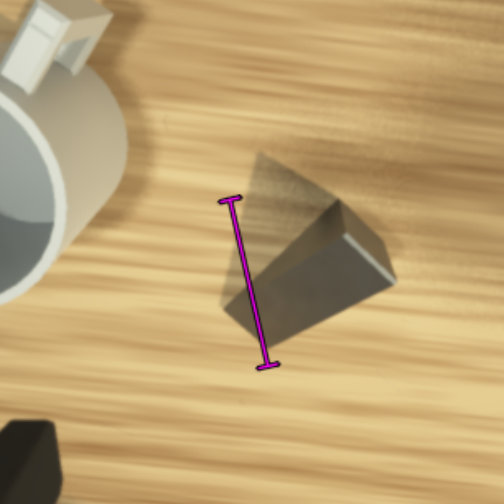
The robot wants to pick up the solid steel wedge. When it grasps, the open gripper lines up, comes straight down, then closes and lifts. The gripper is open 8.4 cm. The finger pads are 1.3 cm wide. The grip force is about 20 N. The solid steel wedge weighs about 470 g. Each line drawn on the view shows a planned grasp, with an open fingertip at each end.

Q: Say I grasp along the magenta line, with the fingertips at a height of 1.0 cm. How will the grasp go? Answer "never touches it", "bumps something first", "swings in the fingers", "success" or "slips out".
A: slips out
